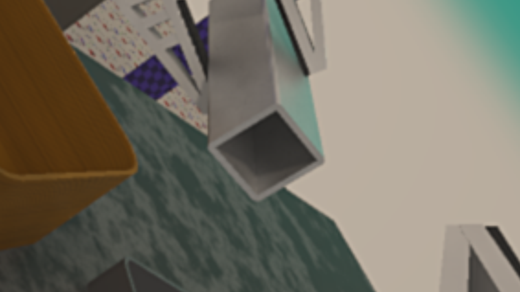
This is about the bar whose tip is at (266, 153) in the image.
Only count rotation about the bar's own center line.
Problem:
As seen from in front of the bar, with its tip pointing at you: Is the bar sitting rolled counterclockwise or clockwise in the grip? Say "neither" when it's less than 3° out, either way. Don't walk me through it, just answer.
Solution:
Counterclockwise
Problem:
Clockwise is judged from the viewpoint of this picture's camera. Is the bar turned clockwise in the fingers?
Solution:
No
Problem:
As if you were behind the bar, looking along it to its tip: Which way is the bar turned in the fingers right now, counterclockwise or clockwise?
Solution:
Clockwise
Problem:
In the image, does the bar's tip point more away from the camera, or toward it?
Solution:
Toward
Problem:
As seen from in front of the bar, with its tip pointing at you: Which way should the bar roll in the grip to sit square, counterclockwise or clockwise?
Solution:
Clockwise
